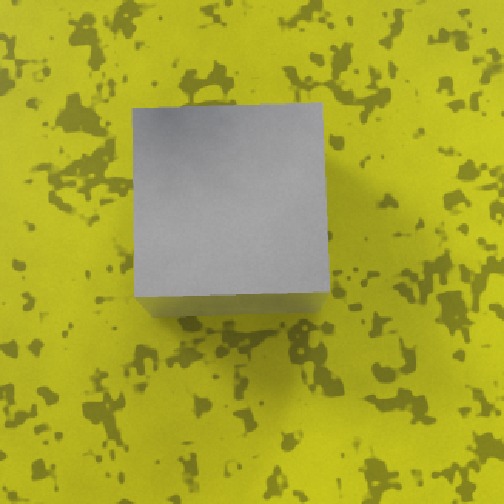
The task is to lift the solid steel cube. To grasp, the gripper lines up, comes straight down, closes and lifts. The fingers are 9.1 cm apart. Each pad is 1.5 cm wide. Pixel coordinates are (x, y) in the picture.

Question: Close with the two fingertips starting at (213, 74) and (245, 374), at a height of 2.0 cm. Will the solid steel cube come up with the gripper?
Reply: Yes
